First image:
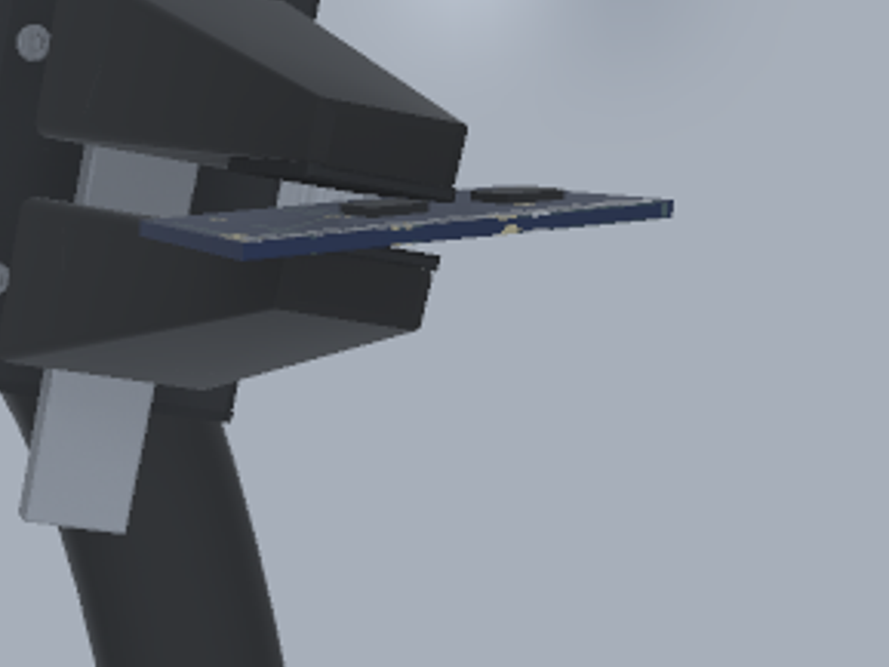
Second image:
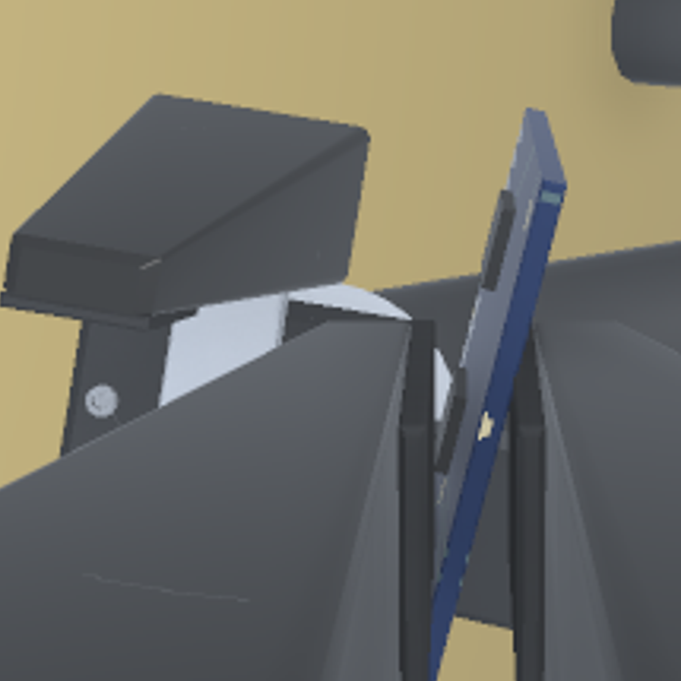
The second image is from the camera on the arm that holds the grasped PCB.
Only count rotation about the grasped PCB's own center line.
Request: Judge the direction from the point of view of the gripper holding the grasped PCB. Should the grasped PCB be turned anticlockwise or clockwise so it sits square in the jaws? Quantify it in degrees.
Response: Anticlockwise, 14°
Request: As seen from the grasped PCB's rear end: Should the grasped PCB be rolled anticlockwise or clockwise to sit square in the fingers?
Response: Anticlockwise
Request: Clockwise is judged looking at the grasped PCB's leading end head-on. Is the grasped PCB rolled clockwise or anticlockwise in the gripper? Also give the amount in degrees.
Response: Anticlockwise, 14°
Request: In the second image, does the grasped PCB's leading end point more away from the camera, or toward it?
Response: Away
